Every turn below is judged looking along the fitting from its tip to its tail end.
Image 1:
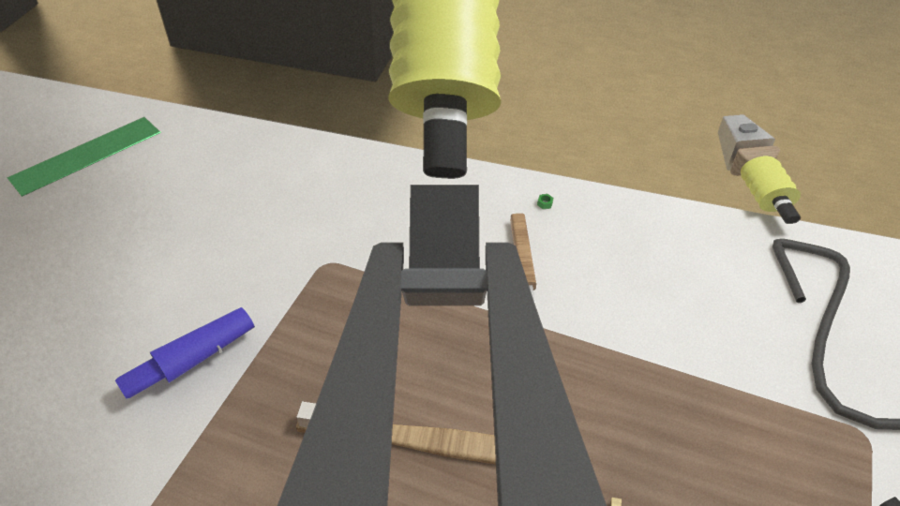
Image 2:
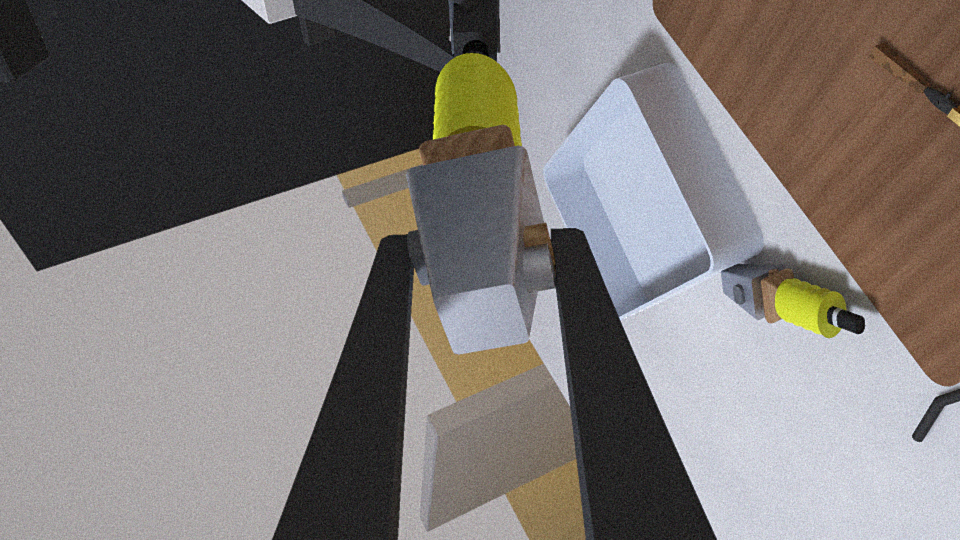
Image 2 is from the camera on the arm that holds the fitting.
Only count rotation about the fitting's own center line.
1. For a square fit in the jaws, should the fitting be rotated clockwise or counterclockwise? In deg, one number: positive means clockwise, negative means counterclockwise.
-11
